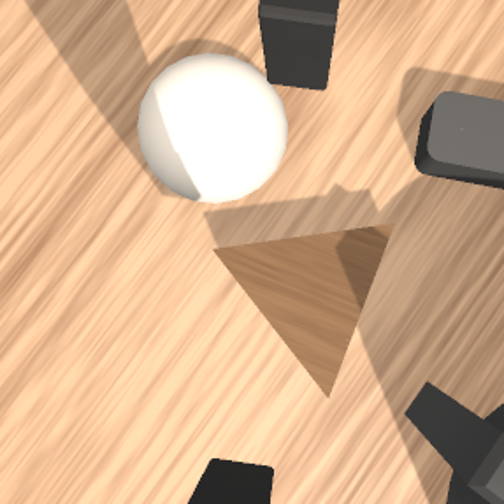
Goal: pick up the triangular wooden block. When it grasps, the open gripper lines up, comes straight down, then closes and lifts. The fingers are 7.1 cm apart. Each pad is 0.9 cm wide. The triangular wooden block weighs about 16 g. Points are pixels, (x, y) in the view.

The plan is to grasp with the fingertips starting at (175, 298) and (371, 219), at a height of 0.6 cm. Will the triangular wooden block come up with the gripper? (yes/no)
no
